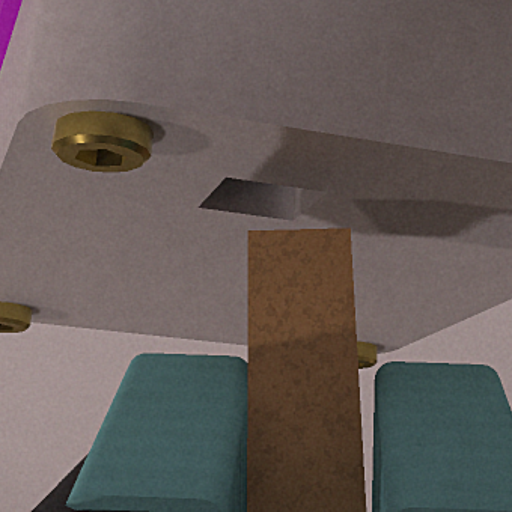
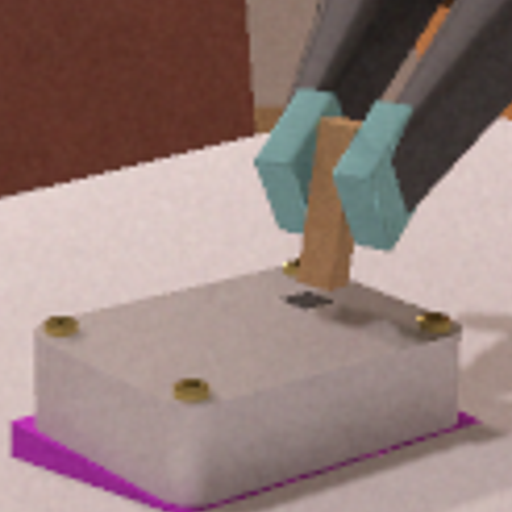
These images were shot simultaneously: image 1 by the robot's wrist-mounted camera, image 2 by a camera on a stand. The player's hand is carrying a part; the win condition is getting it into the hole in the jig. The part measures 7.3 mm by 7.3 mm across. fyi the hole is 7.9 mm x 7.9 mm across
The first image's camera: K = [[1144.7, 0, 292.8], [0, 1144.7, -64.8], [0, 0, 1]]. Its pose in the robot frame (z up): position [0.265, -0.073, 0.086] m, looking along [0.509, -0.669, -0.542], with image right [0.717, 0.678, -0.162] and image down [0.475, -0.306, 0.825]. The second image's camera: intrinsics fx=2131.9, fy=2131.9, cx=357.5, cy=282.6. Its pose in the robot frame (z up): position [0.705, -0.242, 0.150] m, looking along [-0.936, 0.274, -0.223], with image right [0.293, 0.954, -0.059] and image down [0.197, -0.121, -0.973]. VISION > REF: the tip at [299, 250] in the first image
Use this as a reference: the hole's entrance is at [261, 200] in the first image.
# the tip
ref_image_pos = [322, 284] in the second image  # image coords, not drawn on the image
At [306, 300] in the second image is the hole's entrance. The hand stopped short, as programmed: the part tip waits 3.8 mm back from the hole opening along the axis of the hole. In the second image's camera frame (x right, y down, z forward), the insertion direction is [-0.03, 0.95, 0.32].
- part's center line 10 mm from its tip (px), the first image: [303, 389]
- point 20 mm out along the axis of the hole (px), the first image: [246, 490]
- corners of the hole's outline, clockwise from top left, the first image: [225, 177], [327, 192], [293, 220], [197, 207]
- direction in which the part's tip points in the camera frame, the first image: [-0.02, -0.78, 0.63]
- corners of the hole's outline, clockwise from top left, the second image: [278, 299], [309, 291], [335, 301], [304, 310]
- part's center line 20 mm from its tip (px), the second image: [337, 182]
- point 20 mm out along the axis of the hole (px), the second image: [309, 201]
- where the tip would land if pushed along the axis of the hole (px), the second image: [321, 302]
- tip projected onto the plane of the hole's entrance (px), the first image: [301, 199]
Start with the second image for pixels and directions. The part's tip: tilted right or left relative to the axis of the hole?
left
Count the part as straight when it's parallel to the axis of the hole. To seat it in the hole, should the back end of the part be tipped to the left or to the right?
left
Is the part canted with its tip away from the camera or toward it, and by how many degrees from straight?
Tip toward the camera, 5°
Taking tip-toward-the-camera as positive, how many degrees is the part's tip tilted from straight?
5 degrees
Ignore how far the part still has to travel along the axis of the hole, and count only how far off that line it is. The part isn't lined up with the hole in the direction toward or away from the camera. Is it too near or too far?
Too near
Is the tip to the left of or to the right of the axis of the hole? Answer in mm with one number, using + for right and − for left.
+3
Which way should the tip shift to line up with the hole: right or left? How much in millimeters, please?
3 mm left
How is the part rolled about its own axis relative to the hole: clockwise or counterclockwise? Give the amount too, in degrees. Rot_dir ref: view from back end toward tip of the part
20° counterclockwise
